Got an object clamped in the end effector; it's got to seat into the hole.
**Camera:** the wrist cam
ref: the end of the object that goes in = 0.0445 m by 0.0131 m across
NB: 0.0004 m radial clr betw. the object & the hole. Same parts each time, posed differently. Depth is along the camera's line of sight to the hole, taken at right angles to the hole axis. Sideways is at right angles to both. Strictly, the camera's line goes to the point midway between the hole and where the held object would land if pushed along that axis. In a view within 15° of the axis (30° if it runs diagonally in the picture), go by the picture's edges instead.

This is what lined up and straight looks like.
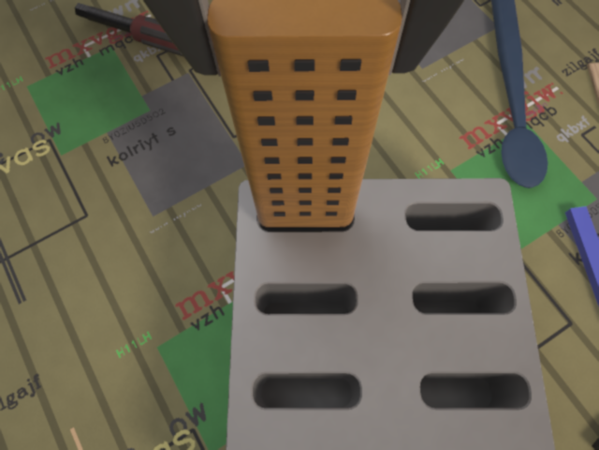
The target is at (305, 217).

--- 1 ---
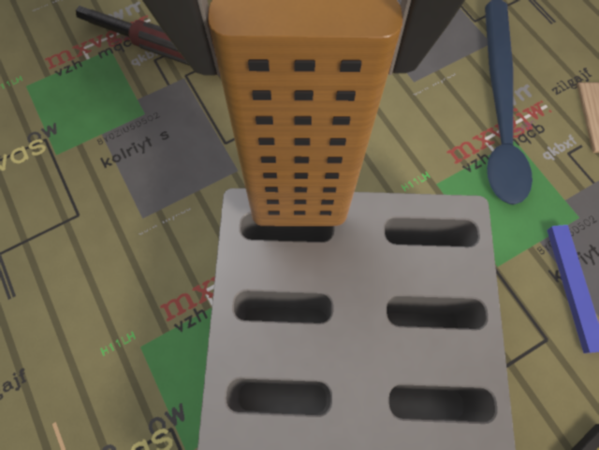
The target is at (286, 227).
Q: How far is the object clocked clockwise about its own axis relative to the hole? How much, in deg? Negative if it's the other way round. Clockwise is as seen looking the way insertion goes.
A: -2
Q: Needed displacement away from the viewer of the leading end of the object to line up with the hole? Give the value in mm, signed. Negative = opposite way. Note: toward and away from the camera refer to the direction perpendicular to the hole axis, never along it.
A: -3
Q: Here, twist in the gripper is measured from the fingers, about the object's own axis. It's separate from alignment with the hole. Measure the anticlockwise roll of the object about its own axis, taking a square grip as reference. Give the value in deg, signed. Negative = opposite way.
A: 0
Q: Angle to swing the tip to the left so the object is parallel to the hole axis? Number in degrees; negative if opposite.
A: -1
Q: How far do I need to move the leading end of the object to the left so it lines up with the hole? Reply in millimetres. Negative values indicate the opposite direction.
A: 6
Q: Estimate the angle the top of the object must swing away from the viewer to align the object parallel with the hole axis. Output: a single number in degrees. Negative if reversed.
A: 0
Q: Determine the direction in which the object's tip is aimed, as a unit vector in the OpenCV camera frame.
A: [-0.01, 0.35, 0.94]

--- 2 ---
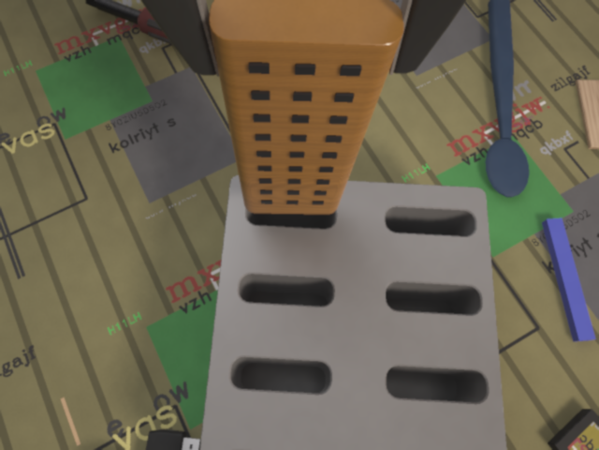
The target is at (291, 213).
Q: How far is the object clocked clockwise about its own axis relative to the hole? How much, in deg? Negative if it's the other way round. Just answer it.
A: -3
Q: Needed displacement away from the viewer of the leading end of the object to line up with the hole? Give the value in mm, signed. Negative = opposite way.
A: 0
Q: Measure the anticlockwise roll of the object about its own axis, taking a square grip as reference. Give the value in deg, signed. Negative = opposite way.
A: 0
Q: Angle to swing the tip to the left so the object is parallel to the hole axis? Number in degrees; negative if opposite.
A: -2
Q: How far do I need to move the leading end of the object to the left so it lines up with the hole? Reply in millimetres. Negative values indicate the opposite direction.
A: 0
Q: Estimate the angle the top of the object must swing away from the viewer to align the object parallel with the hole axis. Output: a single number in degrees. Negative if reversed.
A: 3
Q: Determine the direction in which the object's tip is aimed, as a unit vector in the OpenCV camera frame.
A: [-0.05, 0.29, 0.96]

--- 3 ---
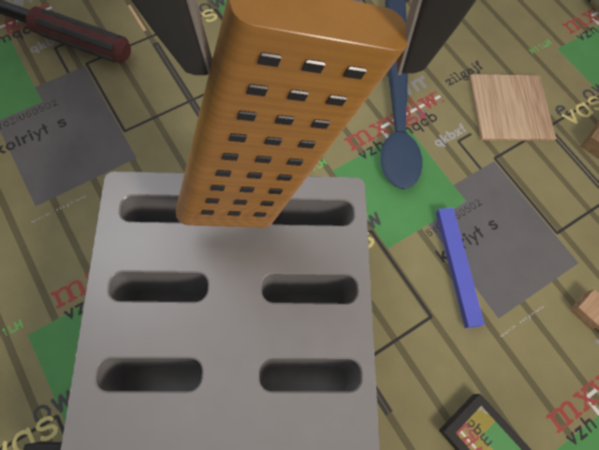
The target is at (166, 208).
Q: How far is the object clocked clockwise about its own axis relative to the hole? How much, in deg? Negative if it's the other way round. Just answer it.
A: -5
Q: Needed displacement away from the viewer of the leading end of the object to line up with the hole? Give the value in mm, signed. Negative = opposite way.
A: 20
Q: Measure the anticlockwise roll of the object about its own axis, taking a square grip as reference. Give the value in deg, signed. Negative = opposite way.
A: 5
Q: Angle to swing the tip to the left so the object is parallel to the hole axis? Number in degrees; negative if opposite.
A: -15
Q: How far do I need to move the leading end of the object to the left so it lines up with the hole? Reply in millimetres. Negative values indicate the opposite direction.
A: 25
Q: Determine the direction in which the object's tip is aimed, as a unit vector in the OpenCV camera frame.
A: [-0.32, 0.35, 0.88]

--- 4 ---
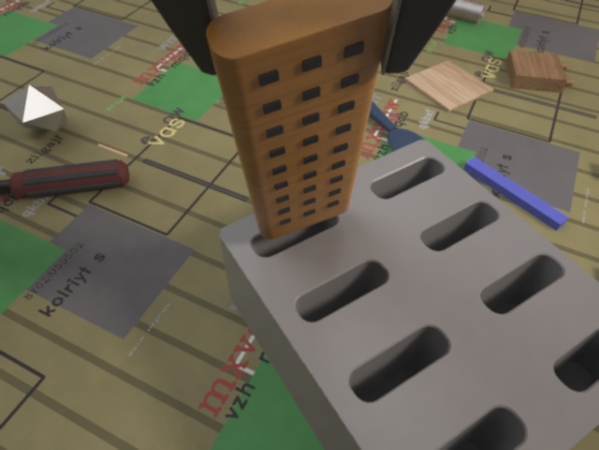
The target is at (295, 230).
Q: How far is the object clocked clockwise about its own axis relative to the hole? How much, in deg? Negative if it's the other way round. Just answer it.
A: 11
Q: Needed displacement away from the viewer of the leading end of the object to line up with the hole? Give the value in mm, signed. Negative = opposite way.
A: -2
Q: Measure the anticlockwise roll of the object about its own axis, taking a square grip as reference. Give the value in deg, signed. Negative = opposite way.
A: 21
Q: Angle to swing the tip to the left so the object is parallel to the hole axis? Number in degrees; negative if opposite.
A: 1
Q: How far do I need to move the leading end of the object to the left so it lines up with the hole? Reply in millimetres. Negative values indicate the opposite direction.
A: 4
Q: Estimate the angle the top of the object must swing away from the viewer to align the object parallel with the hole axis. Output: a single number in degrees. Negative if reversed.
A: 20
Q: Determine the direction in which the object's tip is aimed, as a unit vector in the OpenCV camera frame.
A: [0.01, 0.35, 0.94]

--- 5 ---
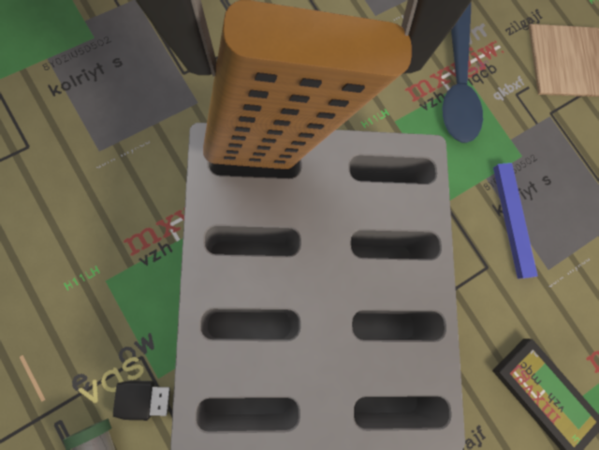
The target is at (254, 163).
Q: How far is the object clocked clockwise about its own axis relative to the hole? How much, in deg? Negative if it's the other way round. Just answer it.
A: 0
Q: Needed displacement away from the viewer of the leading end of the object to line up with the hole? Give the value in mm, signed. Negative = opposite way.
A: -2
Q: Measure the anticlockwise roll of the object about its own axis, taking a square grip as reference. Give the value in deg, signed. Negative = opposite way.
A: -2
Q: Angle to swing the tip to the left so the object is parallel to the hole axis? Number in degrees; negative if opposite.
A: -7
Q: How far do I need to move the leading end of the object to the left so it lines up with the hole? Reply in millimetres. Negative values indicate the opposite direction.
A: -2
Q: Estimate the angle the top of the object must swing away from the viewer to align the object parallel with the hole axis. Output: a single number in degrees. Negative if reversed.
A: 8
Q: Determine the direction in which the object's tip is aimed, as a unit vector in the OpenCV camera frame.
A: [-0.23, 0.06, 0.97]

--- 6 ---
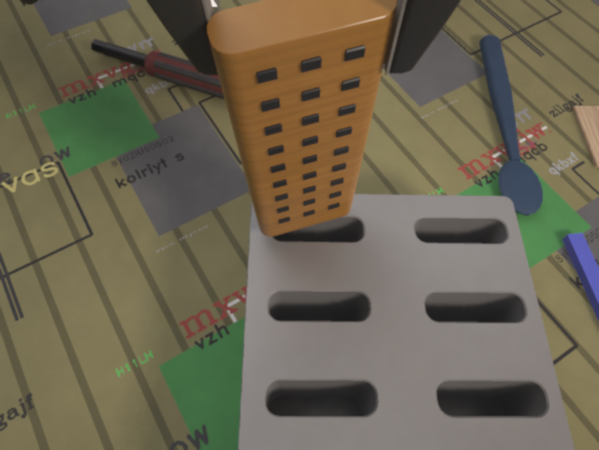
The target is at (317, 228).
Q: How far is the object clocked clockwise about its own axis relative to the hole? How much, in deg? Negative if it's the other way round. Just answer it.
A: -17
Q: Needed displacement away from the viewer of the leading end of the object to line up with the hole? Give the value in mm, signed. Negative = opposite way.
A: -2
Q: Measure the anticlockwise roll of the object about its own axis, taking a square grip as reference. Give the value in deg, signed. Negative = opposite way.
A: 17
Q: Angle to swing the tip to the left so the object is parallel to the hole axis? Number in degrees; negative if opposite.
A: 2
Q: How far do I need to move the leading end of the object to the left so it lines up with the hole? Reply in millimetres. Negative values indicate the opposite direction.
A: -7
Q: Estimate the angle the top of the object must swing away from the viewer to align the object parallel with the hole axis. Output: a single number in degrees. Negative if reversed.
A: 8
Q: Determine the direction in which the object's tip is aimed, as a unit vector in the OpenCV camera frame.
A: [0.01, 0.35, 0.94]

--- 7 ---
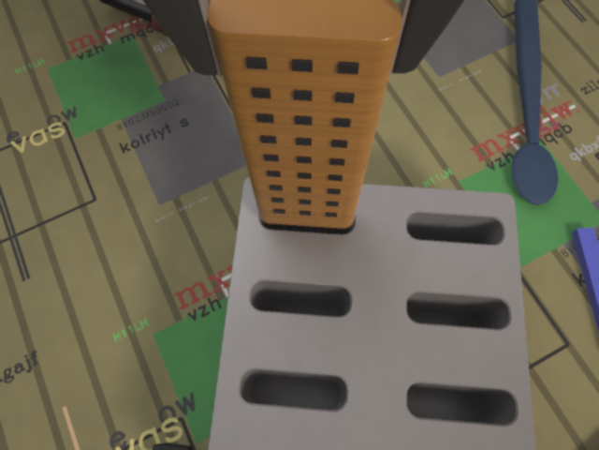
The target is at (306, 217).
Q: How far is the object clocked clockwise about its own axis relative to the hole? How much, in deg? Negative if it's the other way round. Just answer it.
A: 0
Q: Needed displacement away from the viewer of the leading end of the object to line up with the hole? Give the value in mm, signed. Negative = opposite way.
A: 0
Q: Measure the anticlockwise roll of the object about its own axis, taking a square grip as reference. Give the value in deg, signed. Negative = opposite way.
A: -5
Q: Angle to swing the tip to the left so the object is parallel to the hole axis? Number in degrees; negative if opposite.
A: 0
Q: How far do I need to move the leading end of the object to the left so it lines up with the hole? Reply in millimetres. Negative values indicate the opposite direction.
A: 0
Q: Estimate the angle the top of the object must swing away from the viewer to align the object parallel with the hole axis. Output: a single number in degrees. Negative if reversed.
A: 0
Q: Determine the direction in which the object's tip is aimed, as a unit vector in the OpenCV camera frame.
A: [0.02, 0.35, 0.94]
